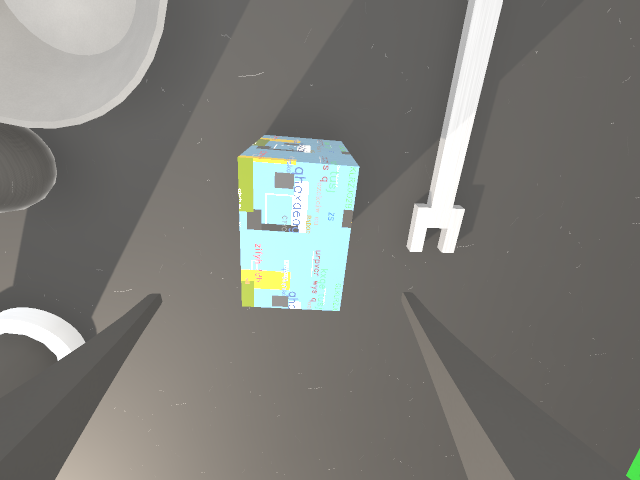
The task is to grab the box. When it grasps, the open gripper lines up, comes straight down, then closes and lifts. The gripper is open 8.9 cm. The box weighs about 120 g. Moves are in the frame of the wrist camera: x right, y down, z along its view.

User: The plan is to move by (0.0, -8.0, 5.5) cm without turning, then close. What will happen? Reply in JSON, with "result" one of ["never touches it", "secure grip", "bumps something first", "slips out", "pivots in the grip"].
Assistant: {"result": "never touches it"}

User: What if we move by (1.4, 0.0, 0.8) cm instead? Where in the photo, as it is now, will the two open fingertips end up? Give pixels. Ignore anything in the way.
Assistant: (207, 293) and (430, 292)

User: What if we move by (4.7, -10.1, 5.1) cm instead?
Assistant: (298, 90) and (462, 93)

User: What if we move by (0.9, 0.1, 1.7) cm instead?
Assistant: (202, 293) and (411, 292)

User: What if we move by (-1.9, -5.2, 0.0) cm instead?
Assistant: (108, 154) and (350, 156)
